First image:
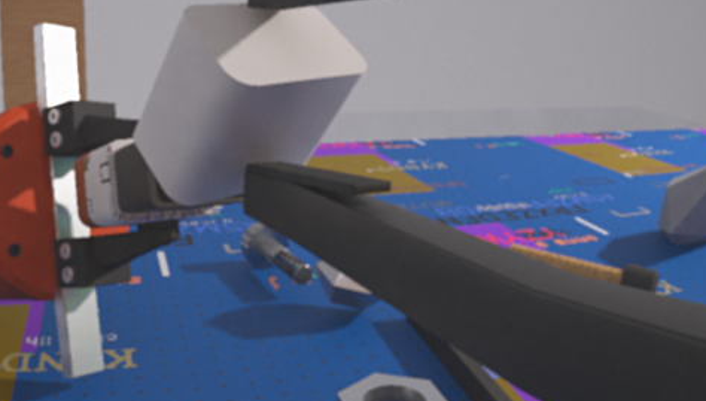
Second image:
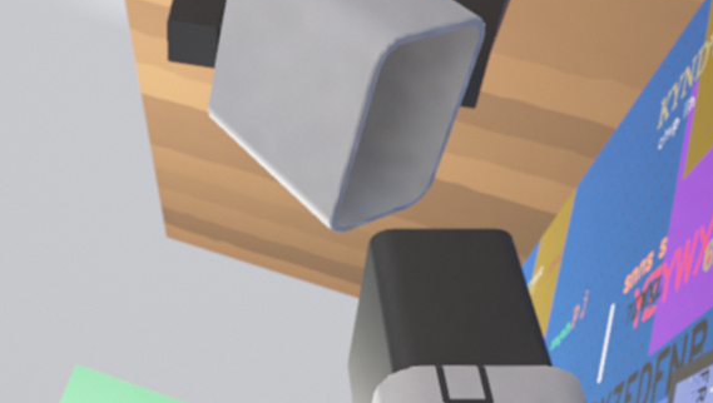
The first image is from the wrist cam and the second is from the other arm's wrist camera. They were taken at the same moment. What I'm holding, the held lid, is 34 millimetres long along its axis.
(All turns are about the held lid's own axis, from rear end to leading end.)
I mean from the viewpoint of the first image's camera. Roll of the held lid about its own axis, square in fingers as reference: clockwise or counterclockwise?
Counterclockwise
